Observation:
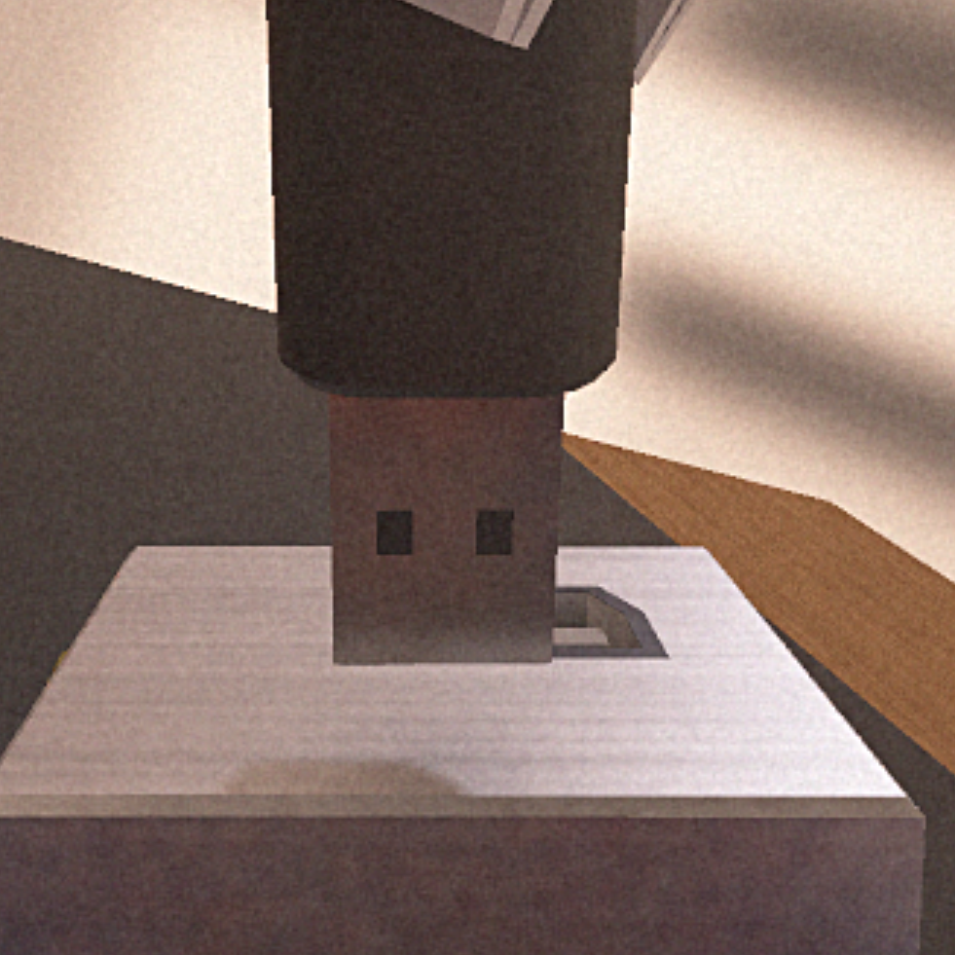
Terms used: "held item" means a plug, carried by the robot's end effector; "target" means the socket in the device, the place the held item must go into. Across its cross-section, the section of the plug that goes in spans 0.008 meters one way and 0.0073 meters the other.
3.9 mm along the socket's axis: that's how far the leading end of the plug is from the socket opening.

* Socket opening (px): [537, 619]
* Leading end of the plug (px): [438, 612]
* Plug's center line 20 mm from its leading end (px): [444, 109]
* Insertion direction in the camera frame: [0.00, 0.99, 0.11]
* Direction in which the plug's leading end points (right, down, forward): [0.00, 0.94, 0.34]
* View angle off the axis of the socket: 70°
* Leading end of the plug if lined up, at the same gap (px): [539, 539]
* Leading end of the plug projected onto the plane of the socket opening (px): [437, 707]
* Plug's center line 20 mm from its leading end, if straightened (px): [441, 98]
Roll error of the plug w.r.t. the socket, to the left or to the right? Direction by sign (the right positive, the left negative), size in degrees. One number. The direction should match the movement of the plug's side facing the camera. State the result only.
0
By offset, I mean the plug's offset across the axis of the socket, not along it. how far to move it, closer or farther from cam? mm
farther, 10.4 mm
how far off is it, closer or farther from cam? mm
closer, 10.4 mm
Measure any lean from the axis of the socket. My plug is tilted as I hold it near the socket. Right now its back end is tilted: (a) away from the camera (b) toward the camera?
b
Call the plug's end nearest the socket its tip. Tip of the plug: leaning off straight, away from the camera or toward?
Away
